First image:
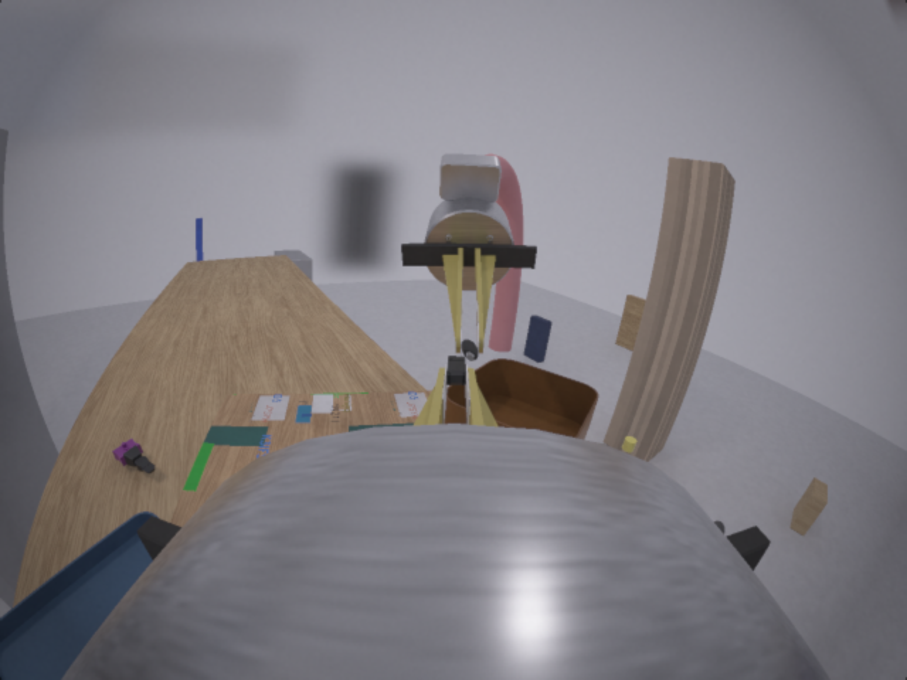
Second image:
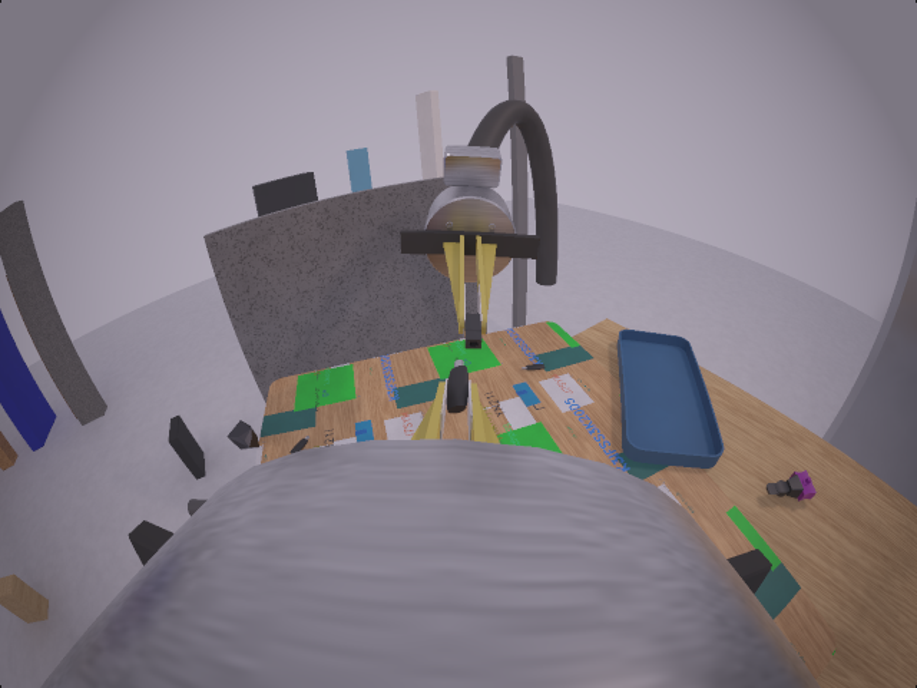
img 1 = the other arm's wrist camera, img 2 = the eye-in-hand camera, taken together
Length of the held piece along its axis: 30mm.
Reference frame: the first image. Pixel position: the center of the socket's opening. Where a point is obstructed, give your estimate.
(456, 362)

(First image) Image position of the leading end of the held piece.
(470, 358)

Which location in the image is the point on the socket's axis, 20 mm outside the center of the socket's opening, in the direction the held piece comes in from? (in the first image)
(456, 351)

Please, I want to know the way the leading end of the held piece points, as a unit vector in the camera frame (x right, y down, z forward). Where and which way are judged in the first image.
[-0.03, 0.24, -0.97]

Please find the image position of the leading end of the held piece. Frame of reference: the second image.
(458, 362)

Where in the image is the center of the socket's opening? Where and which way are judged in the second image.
(473, 344)

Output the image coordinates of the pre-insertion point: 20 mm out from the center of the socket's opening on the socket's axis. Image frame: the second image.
(474, 372)

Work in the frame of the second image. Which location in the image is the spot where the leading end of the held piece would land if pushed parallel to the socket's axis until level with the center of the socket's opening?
(459, 345)

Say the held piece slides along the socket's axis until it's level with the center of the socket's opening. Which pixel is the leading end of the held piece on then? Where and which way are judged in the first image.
(471, 365)

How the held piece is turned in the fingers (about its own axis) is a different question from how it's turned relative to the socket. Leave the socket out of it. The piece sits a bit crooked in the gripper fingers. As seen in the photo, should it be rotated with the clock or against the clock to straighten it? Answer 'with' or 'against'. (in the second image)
with

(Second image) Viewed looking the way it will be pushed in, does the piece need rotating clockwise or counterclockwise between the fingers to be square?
clockwise

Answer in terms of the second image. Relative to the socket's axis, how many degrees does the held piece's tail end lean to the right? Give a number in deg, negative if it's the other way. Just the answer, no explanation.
-1

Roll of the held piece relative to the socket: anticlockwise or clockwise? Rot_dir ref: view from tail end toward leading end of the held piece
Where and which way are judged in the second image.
anticlockwise

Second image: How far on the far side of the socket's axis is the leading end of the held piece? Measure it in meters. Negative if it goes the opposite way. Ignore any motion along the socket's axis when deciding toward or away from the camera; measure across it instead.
0.0009

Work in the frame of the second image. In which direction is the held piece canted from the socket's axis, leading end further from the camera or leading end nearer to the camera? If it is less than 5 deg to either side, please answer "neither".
neither
